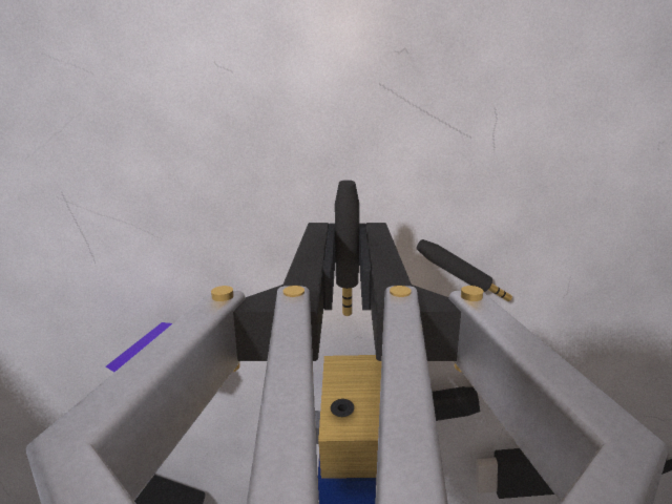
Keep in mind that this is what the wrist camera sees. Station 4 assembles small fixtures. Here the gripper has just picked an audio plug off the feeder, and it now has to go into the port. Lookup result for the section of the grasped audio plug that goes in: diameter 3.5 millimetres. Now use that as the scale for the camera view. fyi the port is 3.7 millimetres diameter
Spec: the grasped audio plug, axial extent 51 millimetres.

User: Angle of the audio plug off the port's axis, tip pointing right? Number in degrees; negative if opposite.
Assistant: -1

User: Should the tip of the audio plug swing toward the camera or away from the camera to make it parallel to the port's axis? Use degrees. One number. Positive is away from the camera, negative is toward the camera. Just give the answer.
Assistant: -3

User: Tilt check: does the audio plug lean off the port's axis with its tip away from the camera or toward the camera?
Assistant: Away

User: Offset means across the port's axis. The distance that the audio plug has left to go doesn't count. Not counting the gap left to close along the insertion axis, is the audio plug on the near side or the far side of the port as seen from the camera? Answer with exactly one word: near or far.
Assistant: far

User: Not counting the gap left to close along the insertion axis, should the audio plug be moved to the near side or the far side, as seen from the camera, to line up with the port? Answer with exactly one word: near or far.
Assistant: near

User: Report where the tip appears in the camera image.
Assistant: (347, 314)

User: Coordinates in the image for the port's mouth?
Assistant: (342, 407)

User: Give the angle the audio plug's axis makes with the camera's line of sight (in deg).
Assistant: 52

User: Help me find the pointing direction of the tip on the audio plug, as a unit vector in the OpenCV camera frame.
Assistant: [0.00, 0.87, 0.49]

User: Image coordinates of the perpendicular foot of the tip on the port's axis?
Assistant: (338, 322)

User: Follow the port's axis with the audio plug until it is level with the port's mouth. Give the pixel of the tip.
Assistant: (349, 397)

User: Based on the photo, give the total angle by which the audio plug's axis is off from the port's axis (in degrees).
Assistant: 3
